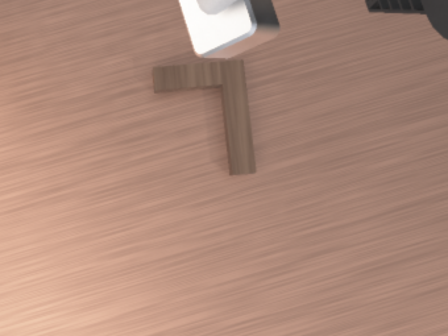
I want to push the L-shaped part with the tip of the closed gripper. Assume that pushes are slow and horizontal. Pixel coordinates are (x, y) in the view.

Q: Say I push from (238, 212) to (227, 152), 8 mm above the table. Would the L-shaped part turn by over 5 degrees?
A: No.
